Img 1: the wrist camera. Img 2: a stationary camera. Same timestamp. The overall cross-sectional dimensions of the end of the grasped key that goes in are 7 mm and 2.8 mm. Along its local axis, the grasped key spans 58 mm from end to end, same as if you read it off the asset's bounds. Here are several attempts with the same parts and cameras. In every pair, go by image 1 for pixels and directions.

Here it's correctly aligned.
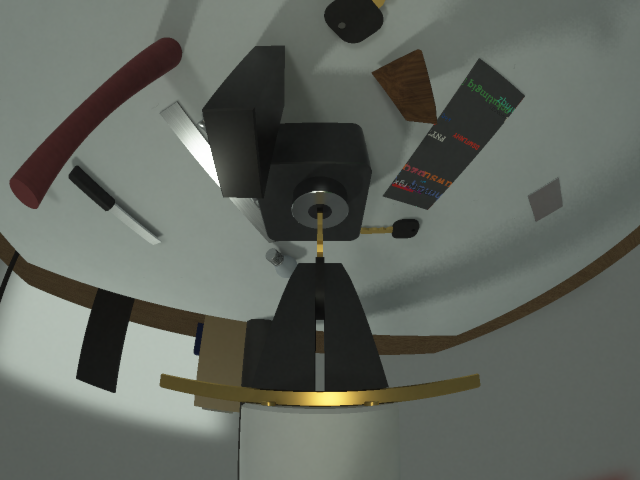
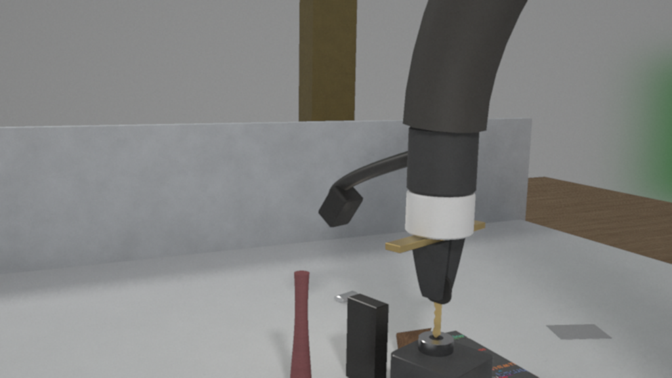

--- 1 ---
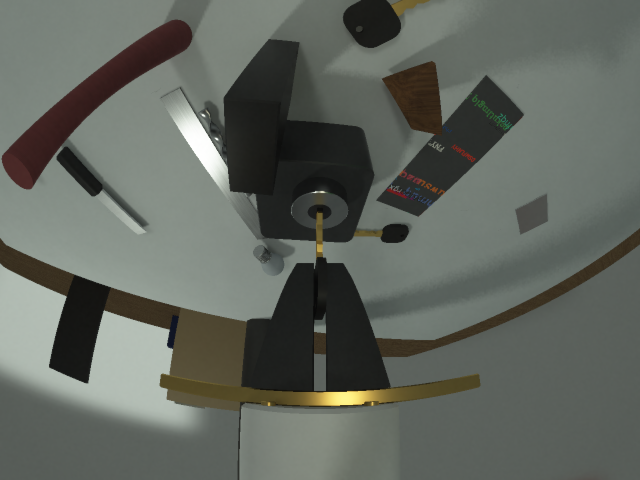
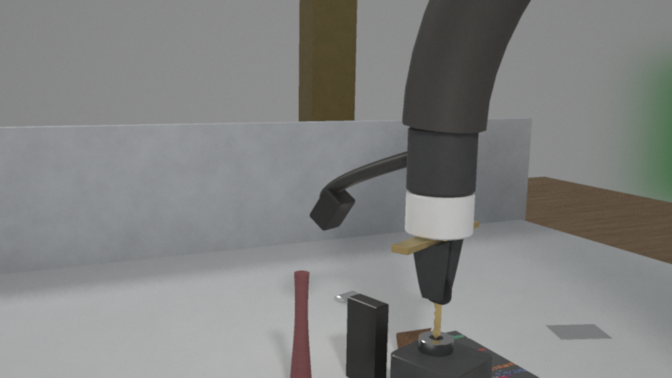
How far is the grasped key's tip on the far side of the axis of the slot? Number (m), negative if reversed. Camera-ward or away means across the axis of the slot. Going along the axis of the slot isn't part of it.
0.0000
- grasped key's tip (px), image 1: (319, 212)
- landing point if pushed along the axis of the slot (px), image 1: (319, 212)

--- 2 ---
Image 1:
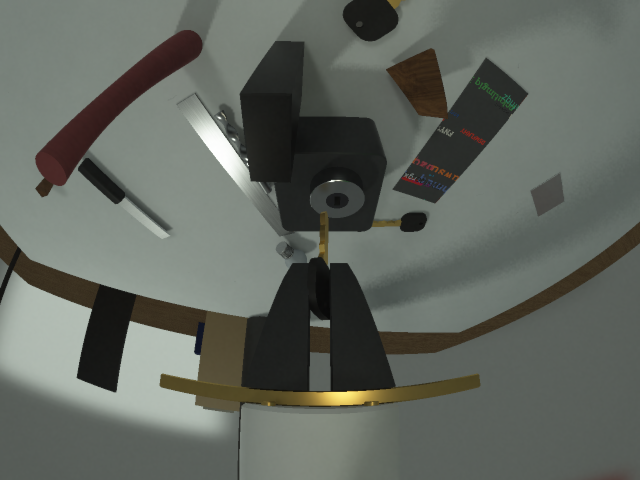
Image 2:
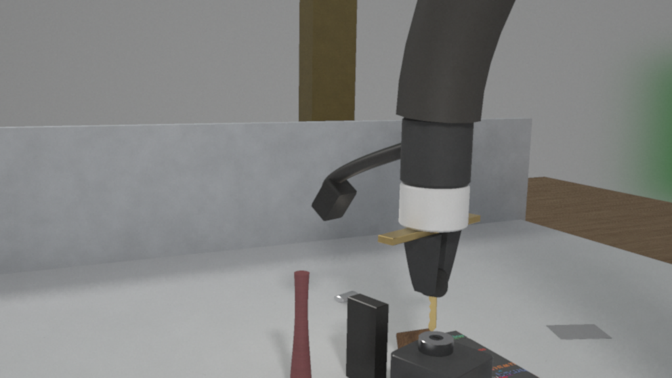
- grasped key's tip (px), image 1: (324, 212)
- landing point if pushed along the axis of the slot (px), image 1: (324, 201)

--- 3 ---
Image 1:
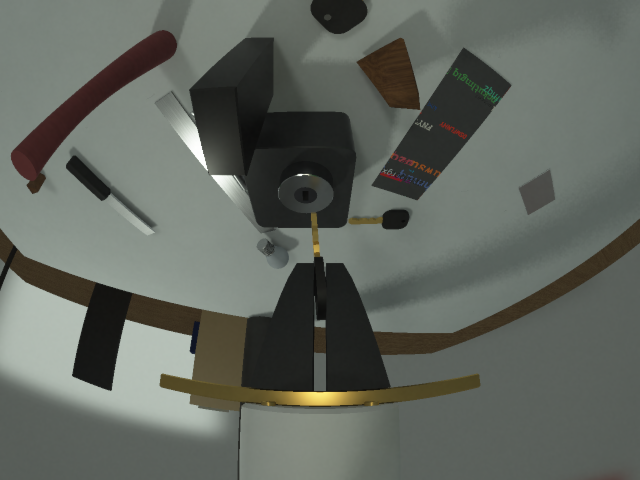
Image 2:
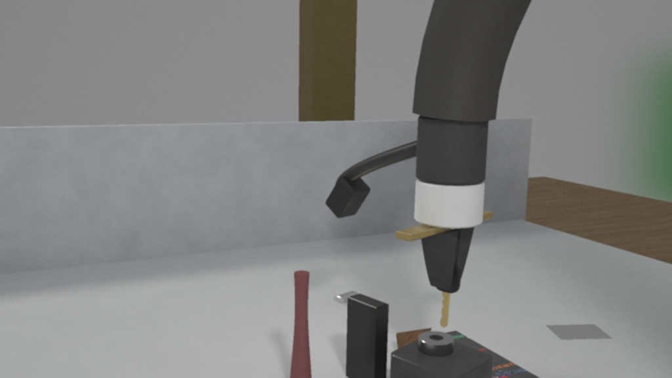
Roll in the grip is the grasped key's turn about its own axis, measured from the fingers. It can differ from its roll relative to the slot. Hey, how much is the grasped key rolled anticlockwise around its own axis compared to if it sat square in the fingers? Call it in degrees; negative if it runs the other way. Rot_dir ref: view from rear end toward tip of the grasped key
-2
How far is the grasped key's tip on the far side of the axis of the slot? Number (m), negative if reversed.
0.0040
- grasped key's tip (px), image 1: (313, 213)
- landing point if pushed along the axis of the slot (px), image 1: (313, 200)
